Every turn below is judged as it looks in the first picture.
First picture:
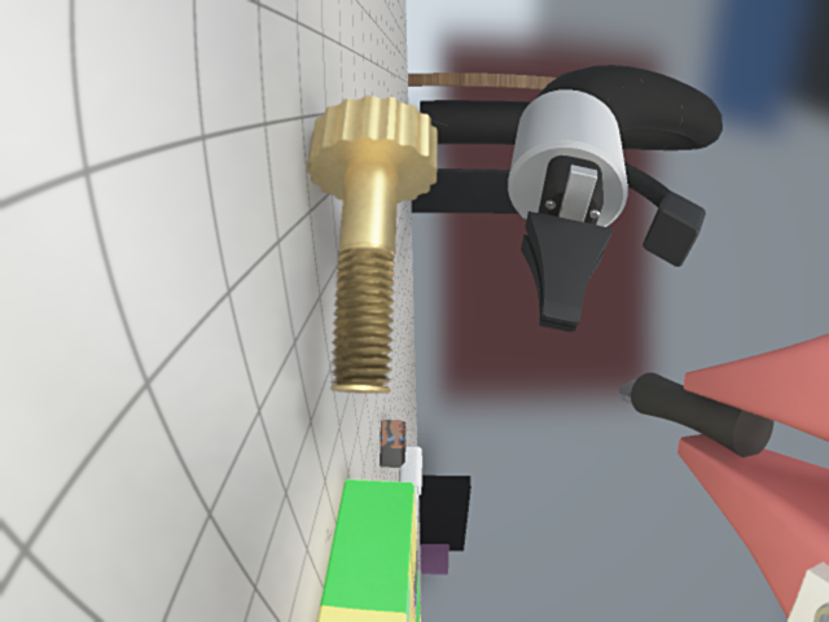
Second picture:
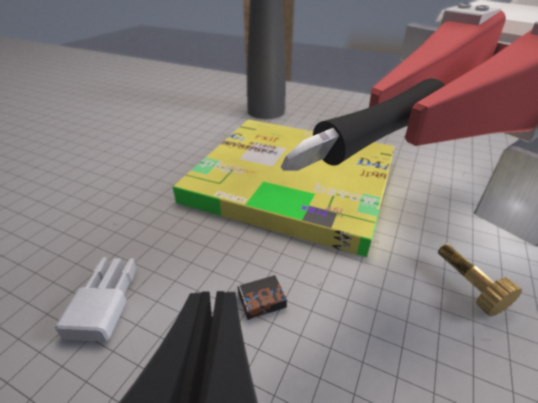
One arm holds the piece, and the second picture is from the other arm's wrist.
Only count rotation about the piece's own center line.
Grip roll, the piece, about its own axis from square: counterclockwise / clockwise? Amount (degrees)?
counterclockwise, 27°
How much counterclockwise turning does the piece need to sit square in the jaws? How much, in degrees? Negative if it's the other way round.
-27
